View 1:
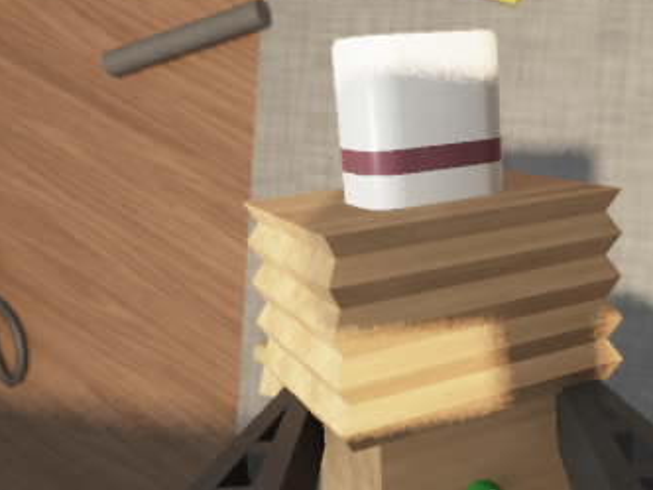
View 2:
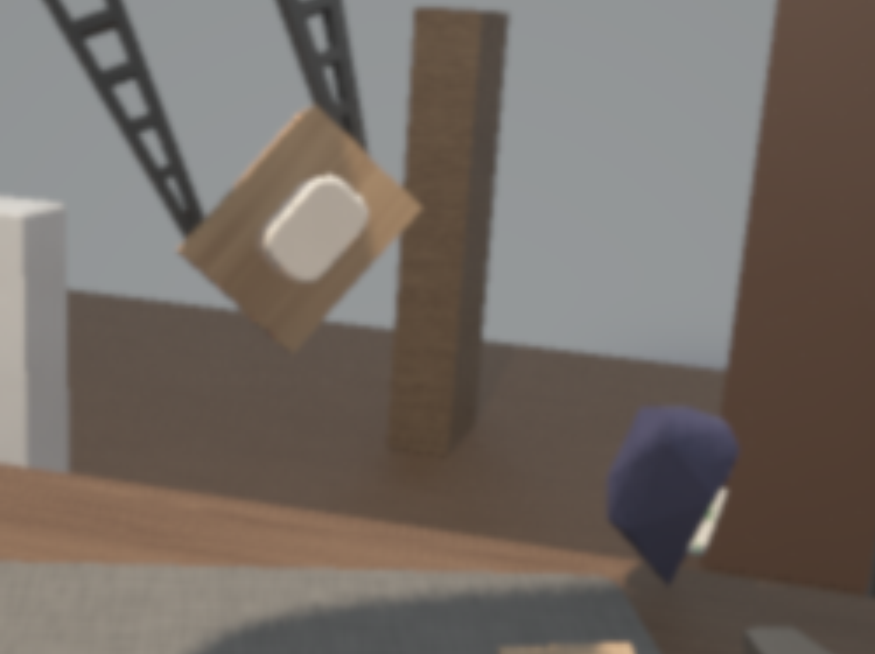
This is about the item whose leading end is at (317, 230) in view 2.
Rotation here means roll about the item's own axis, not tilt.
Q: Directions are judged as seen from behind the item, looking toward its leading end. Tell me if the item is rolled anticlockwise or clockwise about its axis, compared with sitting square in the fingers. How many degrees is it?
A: Clockwise, 27°

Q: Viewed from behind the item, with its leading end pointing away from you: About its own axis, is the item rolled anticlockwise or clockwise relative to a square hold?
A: Clockwise
